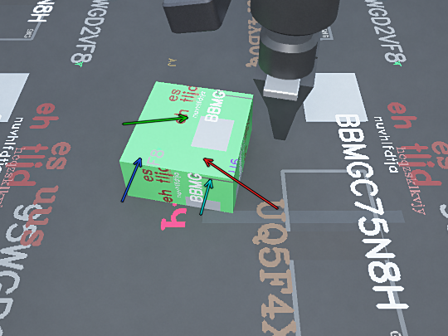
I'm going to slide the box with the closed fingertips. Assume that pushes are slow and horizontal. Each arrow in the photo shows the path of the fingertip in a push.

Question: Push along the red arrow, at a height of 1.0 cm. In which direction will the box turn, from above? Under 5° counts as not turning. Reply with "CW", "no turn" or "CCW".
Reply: no turn

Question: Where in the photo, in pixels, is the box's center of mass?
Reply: (192, 143)

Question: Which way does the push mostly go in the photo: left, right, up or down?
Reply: left
